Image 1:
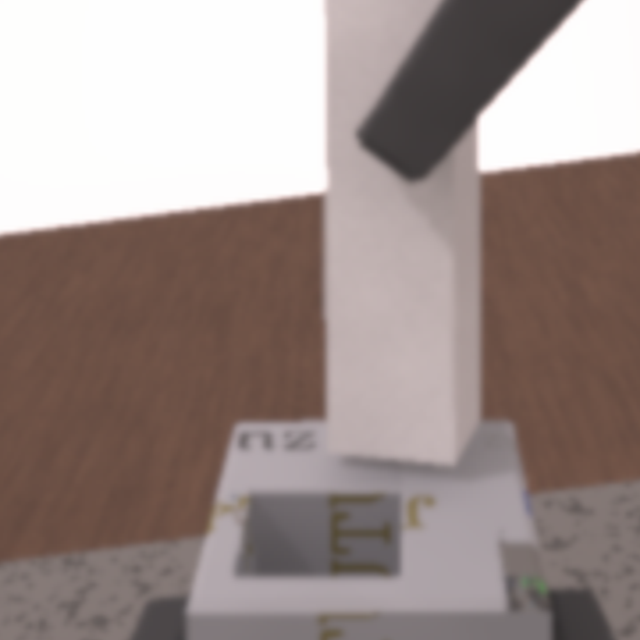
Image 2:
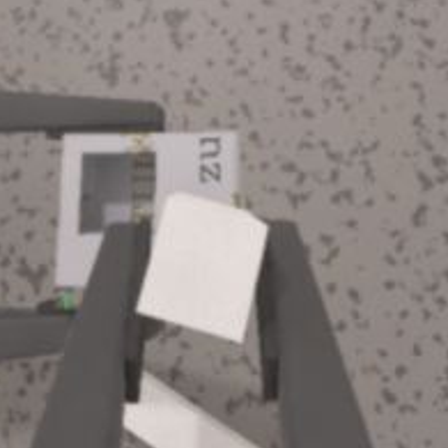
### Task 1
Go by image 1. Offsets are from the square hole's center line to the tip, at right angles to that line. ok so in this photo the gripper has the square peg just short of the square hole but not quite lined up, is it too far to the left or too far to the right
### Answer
too far to the right
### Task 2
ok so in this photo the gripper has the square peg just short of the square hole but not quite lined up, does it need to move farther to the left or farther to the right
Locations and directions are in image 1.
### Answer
farther to the left
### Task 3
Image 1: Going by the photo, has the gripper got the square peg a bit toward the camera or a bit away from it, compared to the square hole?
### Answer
A bit away from the camera, 19.5 mm.
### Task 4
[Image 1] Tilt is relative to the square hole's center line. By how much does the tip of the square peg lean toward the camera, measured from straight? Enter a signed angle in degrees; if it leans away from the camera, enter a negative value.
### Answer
6°
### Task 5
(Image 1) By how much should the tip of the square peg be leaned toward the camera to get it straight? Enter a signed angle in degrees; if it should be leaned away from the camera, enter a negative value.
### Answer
-6°
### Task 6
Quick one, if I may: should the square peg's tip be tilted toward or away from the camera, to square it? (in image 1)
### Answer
Away
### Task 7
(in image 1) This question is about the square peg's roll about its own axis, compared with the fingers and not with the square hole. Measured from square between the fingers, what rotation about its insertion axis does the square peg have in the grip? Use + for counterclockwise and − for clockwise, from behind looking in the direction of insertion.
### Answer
-15°
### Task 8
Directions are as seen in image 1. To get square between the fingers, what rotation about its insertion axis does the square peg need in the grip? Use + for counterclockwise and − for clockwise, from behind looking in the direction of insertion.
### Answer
15°
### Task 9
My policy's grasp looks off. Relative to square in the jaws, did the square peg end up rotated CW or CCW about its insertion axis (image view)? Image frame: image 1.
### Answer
CW
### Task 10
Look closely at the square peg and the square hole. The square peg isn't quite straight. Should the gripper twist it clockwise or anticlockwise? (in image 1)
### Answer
anticlockwise
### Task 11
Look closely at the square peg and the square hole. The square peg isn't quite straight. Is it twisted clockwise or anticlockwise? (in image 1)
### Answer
clockwise
